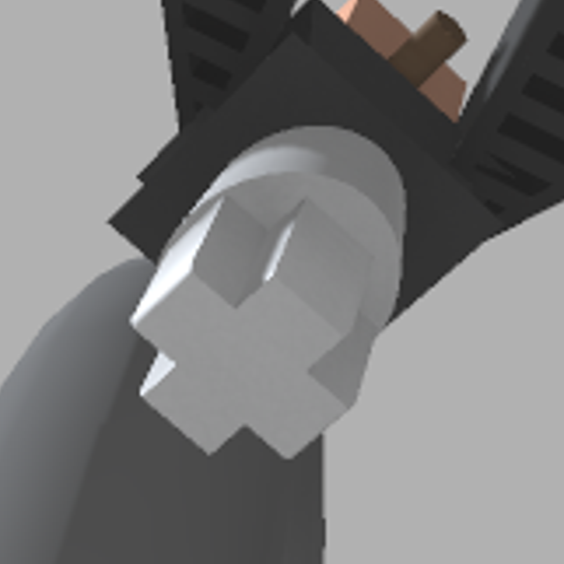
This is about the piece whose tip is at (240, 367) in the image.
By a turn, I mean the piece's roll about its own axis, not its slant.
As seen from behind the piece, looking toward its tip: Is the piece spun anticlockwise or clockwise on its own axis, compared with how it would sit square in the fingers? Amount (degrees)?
Anticlockwise, 17°
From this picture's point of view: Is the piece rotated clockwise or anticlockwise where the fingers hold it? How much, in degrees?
Clockwise, 17°
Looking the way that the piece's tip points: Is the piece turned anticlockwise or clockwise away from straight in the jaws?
Anticlockwise
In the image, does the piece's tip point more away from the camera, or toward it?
Toward
